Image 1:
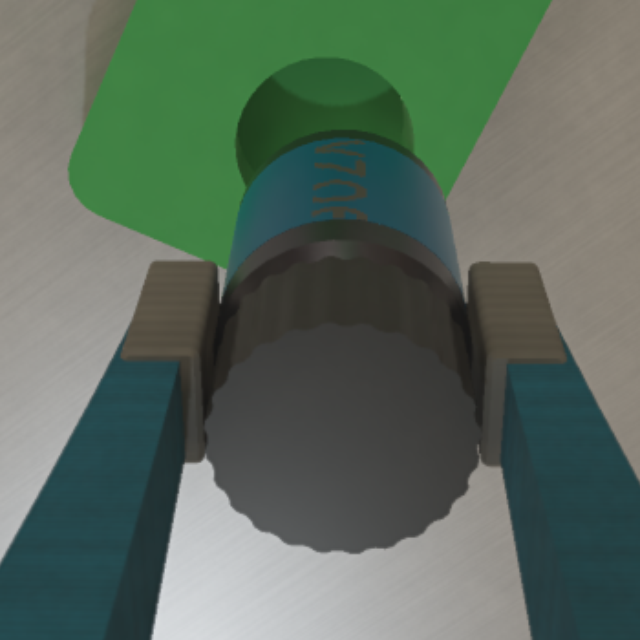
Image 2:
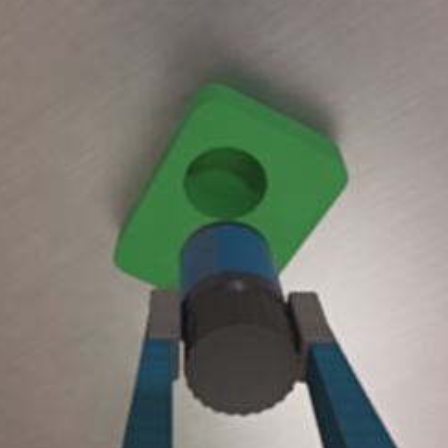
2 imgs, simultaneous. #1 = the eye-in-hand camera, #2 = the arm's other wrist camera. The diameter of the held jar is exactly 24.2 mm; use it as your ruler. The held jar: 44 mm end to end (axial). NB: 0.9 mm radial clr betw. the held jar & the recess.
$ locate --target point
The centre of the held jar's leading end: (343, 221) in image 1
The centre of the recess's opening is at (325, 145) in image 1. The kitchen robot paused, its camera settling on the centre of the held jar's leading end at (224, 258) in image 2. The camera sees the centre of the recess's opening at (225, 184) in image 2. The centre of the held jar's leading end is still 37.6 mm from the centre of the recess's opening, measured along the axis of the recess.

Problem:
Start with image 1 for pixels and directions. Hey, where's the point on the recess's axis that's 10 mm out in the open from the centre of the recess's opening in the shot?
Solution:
(329, 165)
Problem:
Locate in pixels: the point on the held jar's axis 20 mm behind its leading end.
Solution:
(342, 303)
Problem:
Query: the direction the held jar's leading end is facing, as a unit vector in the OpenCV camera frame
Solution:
[0.03, -0.42, 0.91]
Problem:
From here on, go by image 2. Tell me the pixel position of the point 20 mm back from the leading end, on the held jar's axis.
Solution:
(231, 301)
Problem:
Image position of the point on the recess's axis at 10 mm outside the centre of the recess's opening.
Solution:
(225, 200)
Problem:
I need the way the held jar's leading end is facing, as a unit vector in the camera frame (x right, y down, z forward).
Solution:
[0.00, -0.39, 0.92]
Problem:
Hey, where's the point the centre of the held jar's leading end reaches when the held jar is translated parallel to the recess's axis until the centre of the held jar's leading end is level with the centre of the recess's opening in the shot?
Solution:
(224, 187)
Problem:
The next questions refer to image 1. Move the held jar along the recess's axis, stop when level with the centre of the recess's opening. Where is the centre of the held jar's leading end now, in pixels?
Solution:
(324, 137)
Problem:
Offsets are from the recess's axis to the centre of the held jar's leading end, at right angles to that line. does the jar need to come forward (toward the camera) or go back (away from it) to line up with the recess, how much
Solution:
back, 1.2 mm
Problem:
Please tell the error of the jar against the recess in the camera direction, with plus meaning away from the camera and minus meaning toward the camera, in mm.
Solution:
-1.2 mm
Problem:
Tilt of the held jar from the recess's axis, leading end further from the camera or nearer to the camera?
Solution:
Nearer
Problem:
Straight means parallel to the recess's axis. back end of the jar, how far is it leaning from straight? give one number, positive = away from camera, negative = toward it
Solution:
+5°
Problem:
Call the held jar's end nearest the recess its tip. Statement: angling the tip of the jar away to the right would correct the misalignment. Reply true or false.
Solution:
false
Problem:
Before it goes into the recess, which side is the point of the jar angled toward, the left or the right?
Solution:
It's angled toward the right.
